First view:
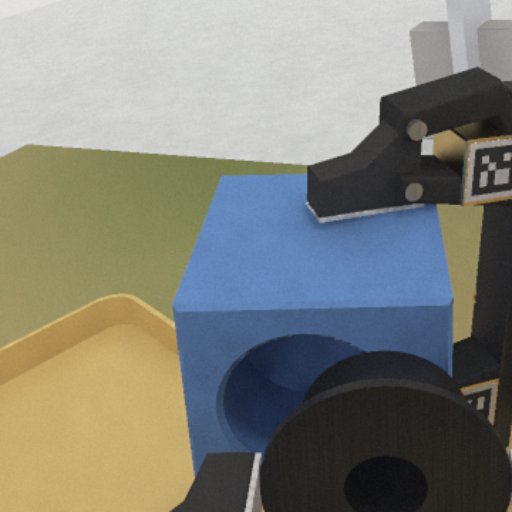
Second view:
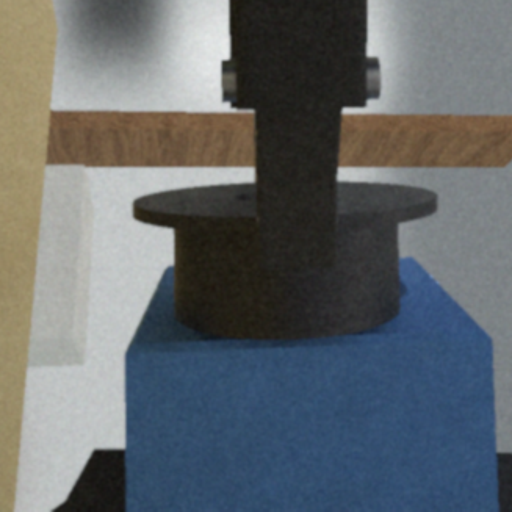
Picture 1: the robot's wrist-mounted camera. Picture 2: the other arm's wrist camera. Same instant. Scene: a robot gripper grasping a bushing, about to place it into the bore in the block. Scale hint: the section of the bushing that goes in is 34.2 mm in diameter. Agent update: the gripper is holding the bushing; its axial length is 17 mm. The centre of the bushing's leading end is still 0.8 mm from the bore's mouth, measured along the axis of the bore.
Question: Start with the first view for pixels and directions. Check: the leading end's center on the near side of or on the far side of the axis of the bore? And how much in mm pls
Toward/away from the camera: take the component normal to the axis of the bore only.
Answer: 2 mm to the far side
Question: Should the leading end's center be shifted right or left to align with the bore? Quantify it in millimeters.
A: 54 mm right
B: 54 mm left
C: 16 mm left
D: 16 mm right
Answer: C
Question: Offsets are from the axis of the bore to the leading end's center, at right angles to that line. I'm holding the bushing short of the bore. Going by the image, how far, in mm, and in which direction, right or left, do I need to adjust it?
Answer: 16 mm, left
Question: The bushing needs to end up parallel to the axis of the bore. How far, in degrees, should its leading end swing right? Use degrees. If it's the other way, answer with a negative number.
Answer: -1
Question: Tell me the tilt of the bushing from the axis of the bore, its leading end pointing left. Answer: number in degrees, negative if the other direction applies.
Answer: -1
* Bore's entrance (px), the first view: (307, 409)
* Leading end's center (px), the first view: (384, 420)
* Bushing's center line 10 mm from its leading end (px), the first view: (385, 459)
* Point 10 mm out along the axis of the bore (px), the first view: (303, 447)
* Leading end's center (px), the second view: (287, 308)
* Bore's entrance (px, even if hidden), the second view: (298, 288)
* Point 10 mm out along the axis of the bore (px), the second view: (297, 229)
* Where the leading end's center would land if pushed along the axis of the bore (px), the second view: (287, 313)
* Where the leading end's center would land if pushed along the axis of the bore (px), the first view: (384, 417)
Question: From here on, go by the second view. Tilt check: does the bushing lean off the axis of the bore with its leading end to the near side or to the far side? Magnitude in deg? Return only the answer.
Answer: 0°
